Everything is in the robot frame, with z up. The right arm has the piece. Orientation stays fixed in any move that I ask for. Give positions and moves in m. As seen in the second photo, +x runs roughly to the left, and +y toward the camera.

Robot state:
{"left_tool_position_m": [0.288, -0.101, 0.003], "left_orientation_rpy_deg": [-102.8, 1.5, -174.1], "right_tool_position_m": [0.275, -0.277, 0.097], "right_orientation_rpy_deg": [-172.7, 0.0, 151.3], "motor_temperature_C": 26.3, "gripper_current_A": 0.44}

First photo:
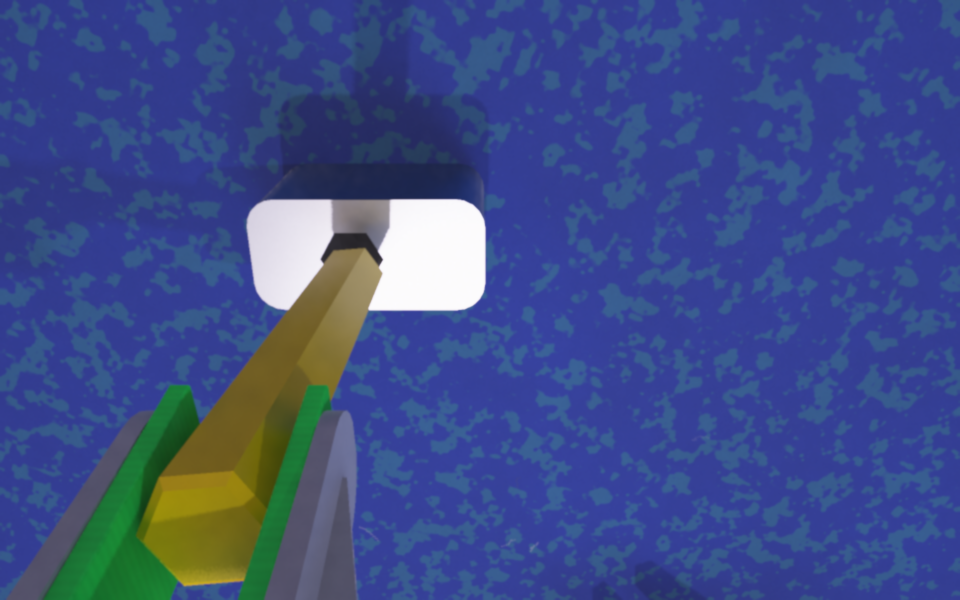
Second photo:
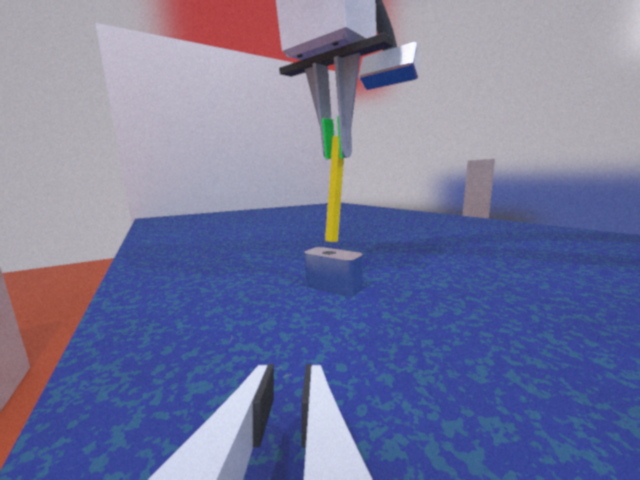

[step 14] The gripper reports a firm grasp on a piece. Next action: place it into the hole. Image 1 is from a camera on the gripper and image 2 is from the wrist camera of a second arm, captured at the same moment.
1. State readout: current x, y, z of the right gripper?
[0.275, -0.277, 0.097]
